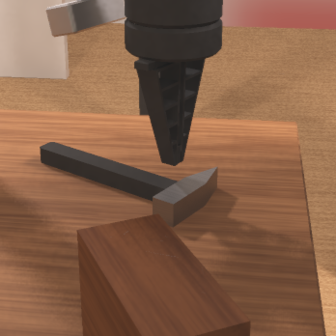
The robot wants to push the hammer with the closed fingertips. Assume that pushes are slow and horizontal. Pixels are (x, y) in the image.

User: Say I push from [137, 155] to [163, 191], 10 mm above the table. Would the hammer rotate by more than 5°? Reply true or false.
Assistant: true
